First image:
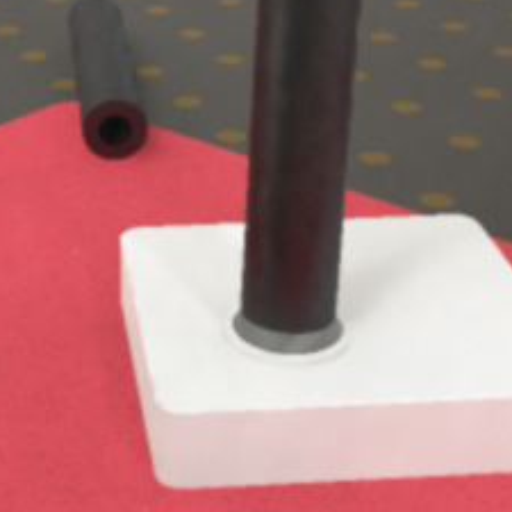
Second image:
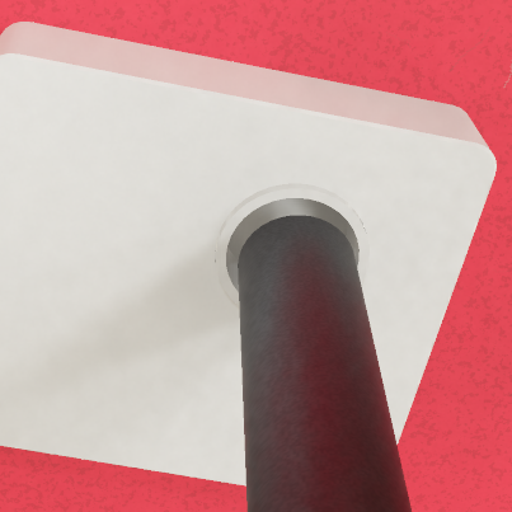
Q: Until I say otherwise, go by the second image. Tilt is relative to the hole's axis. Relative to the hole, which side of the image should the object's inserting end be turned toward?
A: Left
